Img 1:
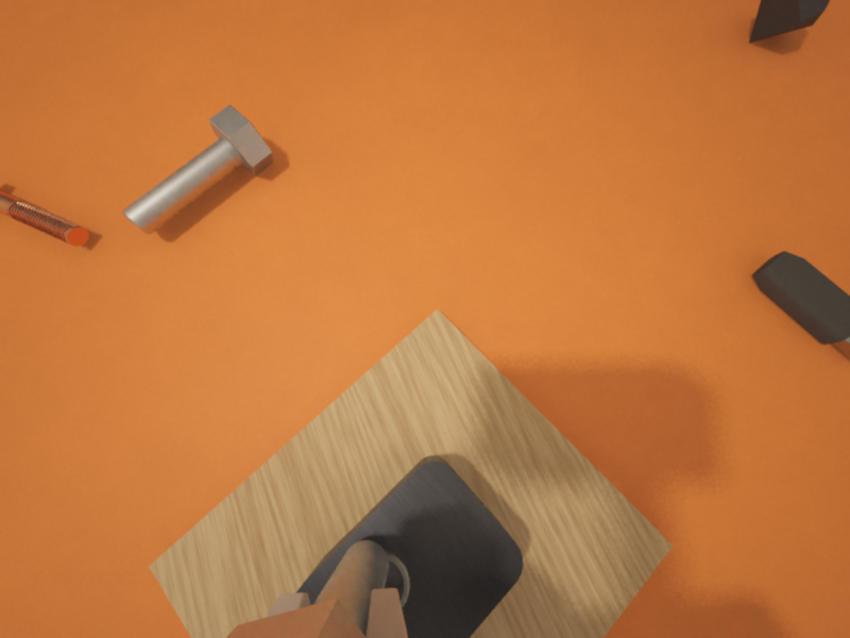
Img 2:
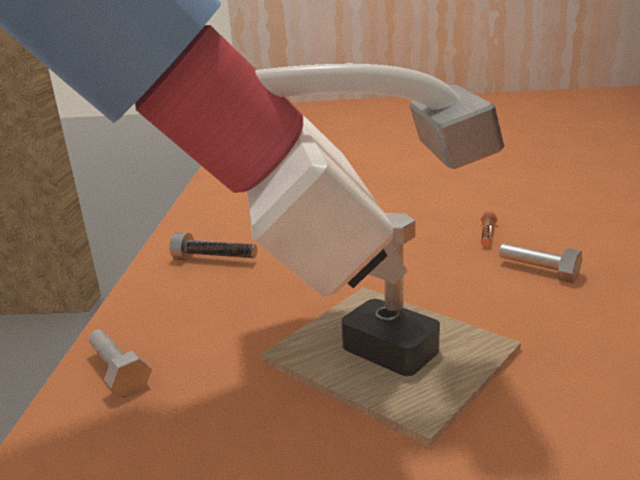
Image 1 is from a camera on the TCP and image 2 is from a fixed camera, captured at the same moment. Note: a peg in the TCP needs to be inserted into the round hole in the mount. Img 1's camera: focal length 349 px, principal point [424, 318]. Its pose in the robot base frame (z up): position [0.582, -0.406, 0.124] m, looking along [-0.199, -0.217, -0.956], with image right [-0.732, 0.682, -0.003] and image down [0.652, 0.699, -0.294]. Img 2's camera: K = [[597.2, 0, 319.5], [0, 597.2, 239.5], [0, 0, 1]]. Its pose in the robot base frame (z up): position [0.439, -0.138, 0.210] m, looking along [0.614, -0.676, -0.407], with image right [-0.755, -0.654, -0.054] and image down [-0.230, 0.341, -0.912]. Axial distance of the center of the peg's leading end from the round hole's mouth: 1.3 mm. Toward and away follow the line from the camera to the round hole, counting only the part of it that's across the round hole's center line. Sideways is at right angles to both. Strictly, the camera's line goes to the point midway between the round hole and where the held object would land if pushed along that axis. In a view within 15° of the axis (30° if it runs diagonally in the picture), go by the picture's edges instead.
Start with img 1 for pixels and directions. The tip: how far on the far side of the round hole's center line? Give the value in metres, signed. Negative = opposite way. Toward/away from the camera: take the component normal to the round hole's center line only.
-0.003

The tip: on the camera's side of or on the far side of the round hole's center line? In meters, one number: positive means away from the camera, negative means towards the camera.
-0.003

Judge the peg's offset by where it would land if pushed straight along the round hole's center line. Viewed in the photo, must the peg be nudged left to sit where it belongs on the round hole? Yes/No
No

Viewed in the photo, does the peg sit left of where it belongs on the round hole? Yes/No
Yes
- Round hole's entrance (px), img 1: [379, 586]
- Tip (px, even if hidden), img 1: [365, 565]
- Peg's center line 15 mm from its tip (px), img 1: [353, 594]
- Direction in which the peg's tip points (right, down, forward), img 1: [0.00, 0.29, 0.96]
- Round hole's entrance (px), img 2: [387, 312]
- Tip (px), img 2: [393, 307]
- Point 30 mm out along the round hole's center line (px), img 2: [387, 267]
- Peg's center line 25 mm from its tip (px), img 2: [393, 269]
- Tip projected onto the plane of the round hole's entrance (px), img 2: [393, 308]
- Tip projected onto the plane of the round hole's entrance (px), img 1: [366, 563]
